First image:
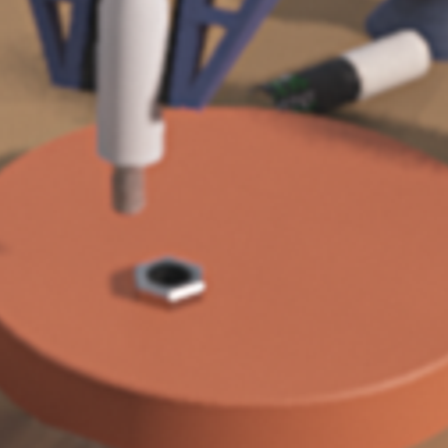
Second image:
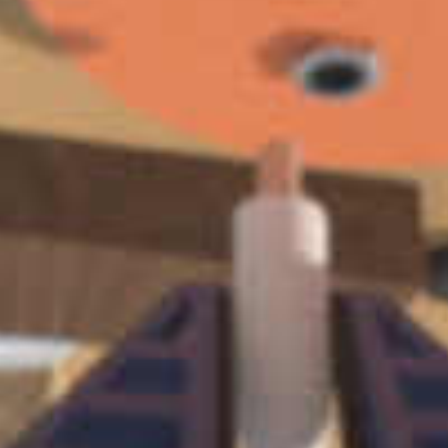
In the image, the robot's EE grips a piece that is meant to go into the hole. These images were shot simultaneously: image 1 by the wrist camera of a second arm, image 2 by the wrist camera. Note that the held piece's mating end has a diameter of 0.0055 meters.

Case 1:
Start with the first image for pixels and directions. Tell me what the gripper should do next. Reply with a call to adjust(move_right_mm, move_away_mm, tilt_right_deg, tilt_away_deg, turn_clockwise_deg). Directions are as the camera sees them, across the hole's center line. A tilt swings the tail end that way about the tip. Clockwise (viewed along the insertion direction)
adjust(7.4, -2.3, -1, -3, 0)

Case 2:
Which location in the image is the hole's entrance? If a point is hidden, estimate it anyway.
(169, 274)

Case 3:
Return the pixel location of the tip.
(126, 210)

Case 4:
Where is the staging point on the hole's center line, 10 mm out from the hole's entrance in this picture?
(170, 224)

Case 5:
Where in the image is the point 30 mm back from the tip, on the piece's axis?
(132, 44)

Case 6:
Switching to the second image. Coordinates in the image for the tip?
(277, 145)

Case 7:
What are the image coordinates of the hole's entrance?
(335, 78)

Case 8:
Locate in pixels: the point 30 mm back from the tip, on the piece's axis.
(280, 359)

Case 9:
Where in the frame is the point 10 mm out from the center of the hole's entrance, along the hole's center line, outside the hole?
(338, 141)

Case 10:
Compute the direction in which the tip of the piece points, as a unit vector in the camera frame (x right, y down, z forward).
[0.09, -0.83, 0.55]

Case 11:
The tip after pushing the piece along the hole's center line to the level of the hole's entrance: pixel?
(277, 76)

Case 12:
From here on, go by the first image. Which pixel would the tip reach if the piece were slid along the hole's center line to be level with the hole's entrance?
(125, 266)

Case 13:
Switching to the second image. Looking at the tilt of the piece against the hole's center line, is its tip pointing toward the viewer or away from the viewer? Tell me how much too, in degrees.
Away, 3°

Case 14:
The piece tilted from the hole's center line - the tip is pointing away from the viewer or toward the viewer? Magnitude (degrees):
Away, 3°
